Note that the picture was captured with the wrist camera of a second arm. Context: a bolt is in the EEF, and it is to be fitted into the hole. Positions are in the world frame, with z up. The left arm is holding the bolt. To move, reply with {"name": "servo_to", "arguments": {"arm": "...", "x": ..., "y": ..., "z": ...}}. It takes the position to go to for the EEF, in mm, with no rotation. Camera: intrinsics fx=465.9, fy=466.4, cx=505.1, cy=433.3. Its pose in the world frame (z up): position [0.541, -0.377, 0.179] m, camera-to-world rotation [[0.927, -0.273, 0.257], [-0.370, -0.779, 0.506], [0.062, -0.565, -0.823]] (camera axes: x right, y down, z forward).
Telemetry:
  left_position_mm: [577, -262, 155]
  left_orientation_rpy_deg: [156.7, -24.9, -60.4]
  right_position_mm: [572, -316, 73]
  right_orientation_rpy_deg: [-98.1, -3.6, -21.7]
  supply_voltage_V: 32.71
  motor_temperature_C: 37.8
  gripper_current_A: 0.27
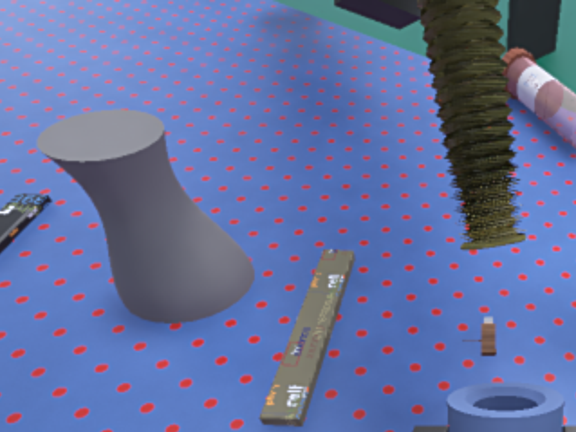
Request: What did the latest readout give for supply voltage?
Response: 32.71 V
